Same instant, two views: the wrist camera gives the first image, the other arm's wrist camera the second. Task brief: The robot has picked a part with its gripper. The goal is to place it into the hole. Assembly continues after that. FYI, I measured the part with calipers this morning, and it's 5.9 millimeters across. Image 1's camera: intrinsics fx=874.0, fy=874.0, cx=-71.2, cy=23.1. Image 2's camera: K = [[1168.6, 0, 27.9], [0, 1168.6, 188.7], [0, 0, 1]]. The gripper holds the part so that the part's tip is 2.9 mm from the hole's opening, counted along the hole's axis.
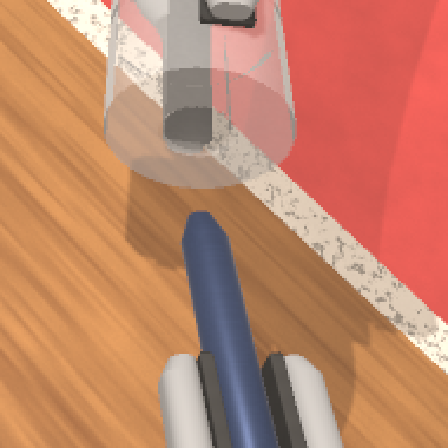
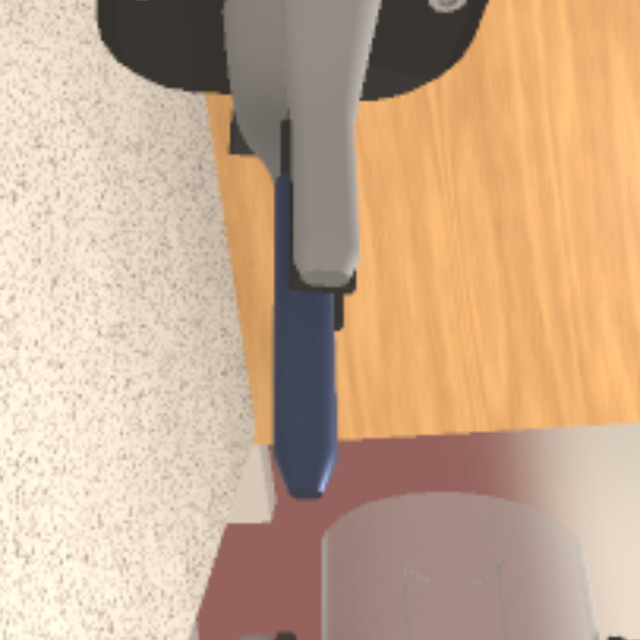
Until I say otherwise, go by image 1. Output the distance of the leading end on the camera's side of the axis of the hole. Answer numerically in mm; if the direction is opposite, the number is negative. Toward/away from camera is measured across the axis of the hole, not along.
-13.1
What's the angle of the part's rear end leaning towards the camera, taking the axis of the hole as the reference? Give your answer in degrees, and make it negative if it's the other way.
-4
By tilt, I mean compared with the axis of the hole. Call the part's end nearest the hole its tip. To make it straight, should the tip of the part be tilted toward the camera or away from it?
The tip should be tilted 4° away from the camera.
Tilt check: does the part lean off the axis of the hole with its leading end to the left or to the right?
Left
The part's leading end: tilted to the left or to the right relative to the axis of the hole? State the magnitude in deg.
Left, 9°
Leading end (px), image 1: [199, 217]
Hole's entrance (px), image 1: [197, 132]
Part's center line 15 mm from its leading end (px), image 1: [224, 331]
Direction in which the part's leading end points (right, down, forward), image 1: [0.03, -0.72, 0.69]
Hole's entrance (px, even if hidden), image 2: [449, 557]
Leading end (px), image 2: [305, 494]
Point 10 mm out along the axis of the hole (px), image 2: [441, 459]
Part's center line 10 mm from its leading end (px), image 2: [304, 392]
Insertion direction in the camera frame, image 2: [-0.17, 0.71, -0.68]
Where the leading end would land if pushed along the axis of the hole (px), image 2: [305, 523]
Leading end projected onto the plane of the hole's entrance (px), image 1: [198, 198]
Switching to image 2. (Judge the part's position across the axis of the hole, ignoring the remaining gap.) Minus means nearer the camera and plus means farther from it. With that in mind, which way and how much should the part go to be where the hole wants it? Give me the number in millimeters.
+4.8 mm
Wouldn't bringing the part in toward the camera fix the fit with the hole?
No
